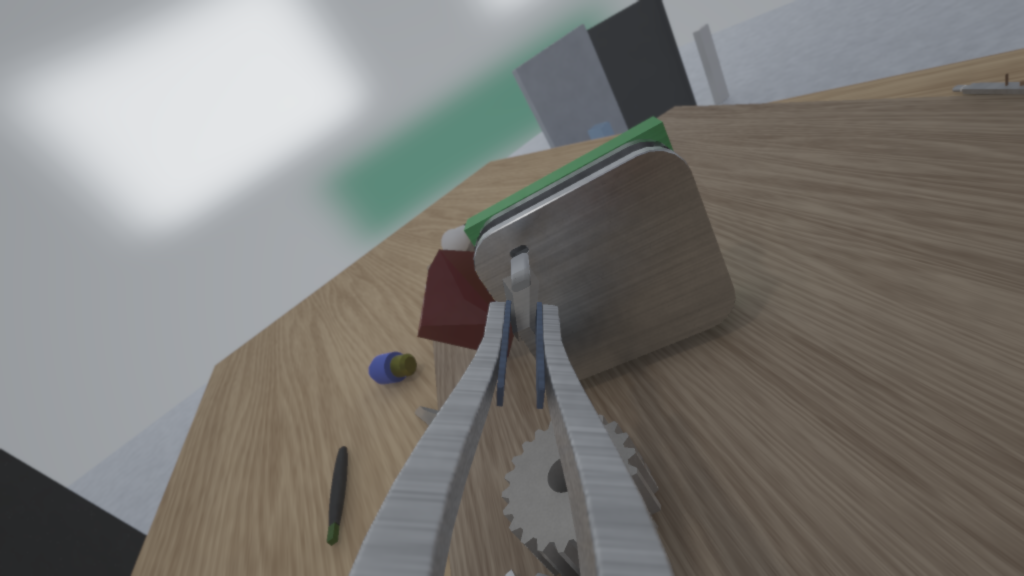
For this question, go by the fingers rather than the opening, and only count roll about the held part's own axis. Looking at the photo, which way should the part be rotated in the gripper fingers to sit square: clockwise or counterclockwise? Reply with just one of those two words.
clockwise
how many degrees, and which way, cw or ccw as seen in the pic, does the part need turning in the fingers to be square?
32° cw
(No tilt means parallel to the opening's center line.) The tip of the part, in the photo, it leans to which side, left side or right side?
left
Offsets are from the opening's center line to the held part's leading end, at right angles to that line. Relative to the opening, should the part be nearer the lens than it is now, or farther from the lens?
Farther
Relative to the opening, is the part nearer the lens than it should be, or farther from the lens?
Nearer
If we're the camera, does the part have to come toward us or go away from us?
away from us
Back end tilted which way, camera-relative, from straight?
Away from the camera.
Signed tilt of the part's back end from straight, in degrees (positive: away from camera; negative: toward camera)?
+5°
